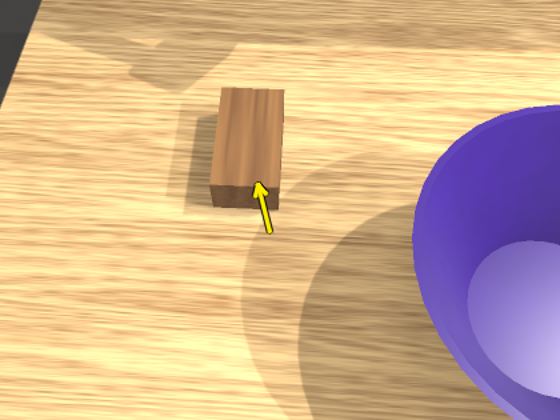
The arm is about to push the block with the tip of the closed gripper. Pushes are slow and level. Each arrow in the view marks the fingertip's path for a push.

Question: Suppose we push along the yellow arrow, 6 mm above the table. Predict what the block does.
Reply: It slides along with almost no turn.
